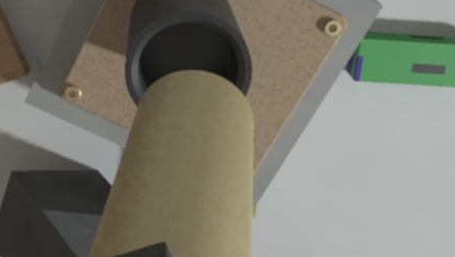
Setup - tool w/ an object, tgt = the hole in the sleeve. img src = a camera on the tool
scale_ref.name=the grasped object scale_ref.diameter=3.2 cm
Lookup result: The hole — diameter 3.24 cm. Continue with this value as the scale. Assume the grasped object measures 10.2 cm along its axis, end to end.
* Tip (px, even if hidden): (195, 119)
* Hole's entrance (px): (188, 72)
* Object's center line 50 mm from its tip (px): (174, 241)
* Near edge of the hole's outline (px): (181, 24)
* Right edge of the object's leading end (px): (246, 116)
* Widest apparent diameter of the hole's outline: 101 px
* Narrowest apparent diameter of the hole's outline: 94 px
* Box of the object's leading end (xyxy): [144, 73, 246, 161]
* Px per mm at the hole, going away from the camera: 2.9
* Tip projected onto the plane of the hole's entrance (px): (189, 77)
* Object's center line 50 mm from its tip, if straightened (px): (209, 222)

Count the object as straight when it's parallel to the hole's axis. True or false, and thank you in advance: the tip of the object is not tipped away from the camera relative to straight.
True

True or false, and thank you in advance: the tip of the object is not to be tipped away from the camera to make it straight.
False

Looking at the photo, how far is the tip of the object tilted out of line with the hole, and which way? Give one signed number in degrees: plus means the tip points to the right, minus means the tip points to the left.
9°

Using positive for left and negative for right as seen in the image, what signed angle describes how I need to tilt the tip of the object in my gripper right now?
9°

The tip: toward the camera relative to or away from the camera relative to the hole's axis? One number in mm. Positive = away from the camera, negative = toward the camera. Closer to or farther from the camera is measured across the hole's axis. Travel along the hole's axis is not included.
2

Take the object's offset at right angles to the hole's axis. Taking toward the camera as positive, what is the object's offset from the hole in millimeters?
-2 mm
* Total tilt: 10°
